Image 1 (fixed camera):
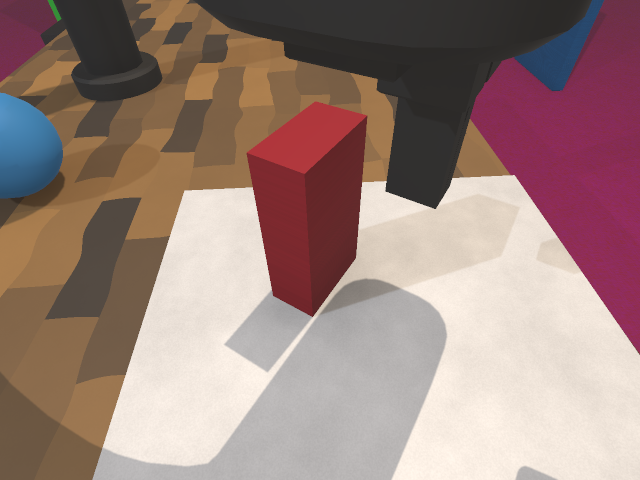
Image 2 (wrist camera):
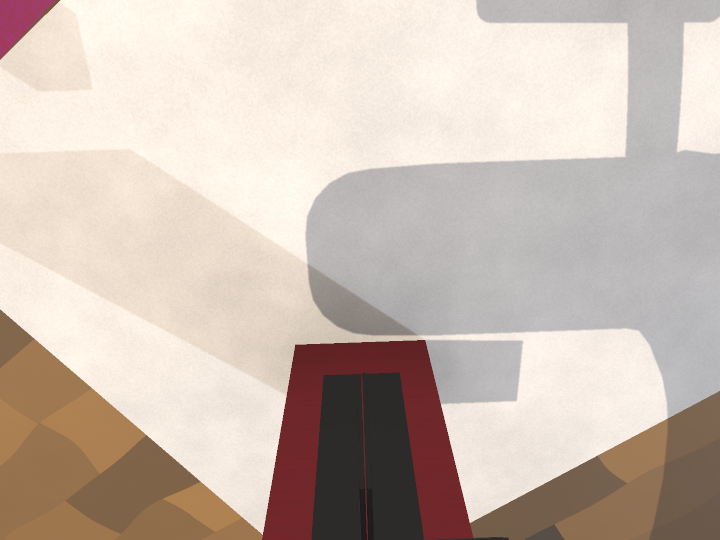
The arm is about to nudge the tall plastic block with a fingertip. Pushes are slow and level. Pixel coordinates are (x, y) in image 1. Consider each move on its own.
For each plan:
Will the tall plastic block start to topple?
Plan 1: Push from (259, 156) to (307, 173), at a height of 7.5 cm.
Yes.
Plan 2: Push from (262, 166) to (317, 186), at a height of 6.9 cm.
Yes.
